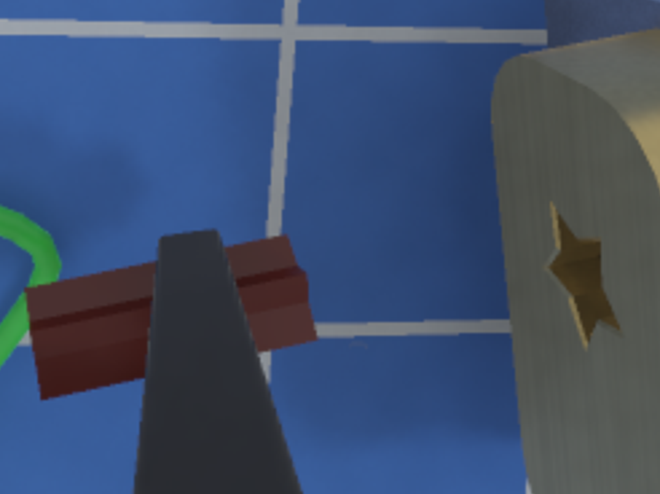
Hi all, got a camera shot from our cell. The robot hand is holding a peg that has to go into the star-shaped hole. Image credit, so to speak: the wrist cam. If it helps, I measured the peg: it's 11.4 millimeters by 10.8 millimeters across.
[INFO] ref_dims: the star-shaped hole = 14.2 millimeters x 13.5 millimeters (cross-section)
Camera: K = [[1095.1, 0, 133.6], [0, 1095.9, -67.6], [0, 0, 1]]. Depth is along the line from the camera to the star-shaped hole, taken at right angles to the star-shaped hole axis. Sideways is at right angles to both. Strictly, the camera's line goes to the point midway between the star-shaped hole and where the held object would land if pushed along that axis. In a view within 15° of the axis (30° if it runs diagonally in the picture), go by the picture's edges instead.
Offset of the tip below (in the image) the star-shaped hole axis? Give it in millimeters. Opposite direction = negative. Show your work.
Tip at (300, 290), star-shaped hole at (579, 278)
Gap along the axis ≈ 27.3 mm
Pushed straight in, it lands at (538, 239)
Its miss has a component of 47.1 px up in the image
Scale that way ≈ 10.12 px/mm
Offset = 47.1 / 10.12 = 4.7 mm
So: -4.7
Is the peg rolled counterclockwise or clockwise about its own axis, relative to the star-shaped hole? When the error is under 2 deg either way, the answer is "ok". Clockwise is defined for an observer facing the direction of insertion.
Clockwise
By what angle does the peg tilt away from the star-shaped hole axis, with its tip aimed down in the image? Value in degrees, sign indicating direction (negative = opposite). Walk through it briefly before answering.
Tip at (300, 290)
20 mm back along its center line: (116, 329)
If it were straight, that would be at (116, 330)
The difference has a component of 0.7 px up in the image
At about 10.15 px/mm, that's 0.7 / 10.15 = 0.1 mm
Its rear end leans asin(0.1 / 20) = 0° that way
So: 0
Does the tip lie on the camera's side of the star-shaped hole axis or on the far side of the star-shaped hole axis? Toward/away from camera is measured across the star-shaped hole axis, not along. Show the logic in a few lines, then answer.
Tip at (300, 290), star-shaped hole at (579, 278)
Gap along the axis ≈ 27.3 mm
Pushed straight in, it lands at (538, 239)
Its miss has a component of 26.3 px away from the camera
Scale that way ≈ 3.98 px/mm
Offset = 26.3 / 3.98 = 6.6 mm
So: Far side
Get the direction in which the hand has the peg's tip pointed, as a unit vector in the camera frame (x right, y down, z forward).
[0.98, -0.17, 0.12]
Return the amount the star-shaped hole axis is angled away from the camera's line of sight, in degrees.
65
